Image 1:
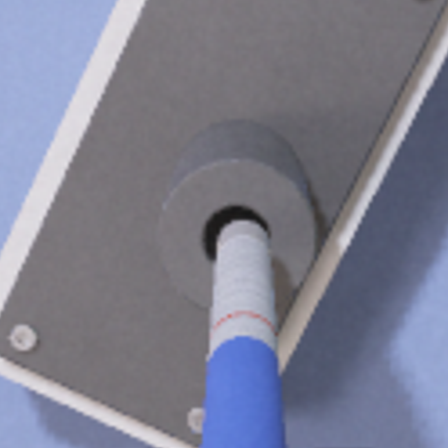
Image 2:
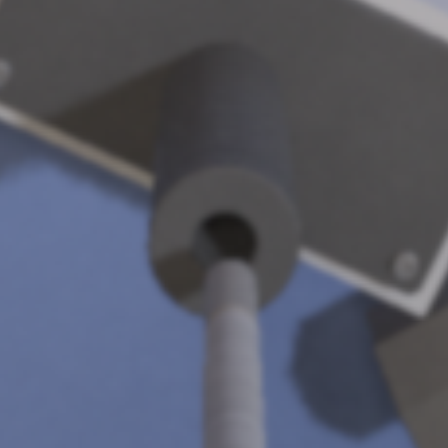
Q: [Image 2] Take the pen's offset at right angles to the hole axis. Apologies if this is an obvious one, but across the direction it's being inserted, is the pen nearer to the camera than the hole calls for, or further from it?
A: further
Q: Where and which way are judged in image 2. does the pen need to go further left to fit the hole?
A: yes
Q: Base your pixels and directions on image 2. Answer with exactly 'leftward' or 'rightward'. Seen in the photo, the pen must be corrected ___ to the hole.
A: leftward
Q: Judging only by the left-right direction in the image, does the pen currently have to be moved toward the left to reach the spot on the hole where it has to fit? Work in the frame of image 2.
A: Yes
